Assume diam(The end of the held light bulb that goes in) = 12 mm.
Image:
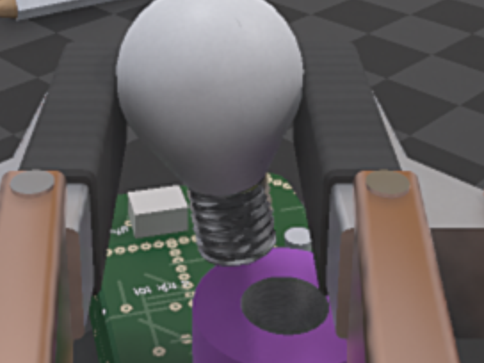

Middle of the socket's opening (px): (284, 304)
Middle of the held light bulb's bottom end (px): (237, 244)
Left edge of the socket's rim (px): (240, 302)
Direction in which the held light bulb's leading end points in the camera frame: [0.15, 0.94, 0.30]
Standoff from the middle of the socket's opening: 4.9 mm
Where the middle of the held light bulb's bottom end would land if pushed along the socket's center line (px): (236, 272)
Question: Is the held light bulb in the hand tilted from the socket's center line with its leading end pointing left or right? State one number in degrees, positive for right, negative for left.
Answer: +9
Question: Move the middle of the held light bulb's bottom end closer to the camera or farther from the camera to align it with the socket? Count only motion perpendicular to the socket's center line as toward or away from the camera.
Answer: Closer
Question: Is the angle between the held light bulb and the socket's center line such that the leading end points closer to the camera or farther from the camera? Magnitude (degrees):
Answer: Closer, 1°
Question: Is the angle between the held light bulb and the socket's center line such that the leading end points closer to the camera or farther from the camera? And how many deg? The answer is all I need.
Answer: Closer, 1°
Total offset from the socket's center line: 9.7 mm
